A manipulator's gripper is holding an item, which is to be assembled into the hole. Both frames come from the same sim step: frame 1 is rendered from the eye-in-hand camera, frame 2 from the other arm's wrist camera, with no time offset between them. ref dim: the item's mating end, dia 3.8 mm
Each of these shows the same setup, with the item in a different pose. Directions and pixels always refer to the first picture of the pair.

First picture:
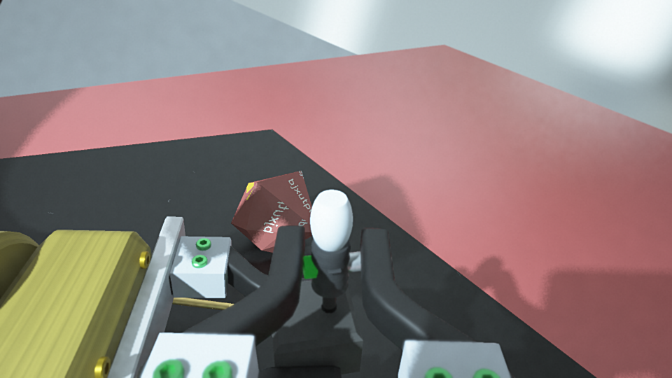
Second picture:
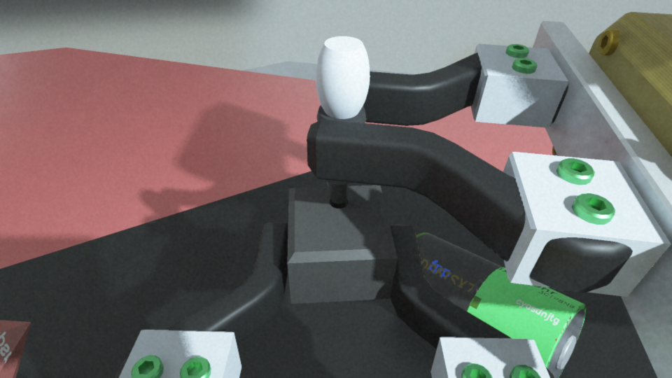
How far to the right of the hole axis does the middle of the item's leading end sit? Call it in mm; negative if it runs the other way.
0.0
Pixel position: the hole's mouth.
(329, 306)
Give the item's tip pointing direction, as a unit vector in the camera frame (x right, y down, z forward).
[-0.03, 0.81, 0.58]

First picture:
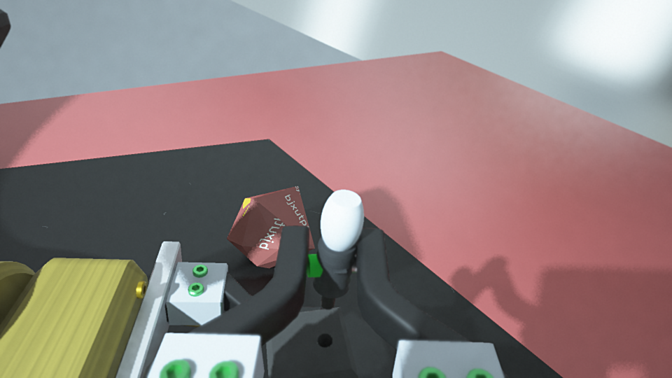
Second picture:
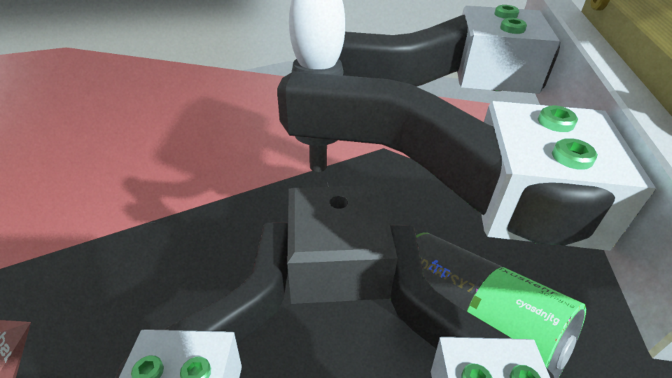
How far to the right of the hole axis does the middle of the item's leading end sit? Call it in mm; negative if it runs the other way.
0.1
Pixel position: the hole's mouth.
(325, 340)
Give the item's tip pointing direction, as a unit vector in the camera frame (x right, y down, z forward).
[-0.13, 0.82, 0.57]

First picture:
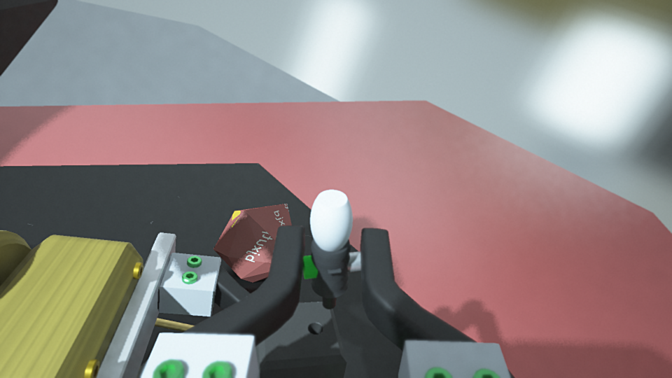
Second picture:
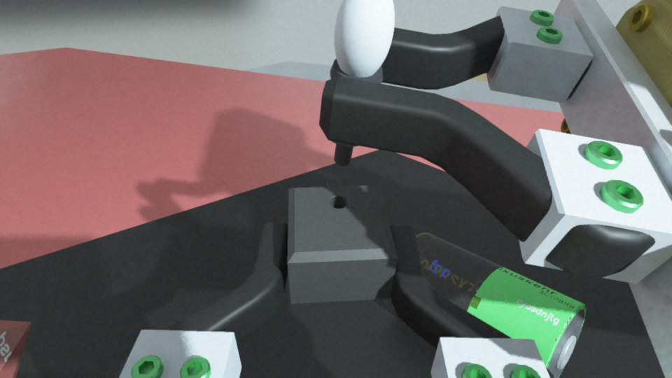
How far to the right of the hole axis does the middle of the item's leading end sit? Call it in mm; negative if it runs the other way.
2.7
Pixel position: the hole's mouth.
(315, 328)
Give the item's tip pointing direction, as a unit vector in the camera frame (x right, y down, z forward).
[-0.03, 0.81, 0.58]
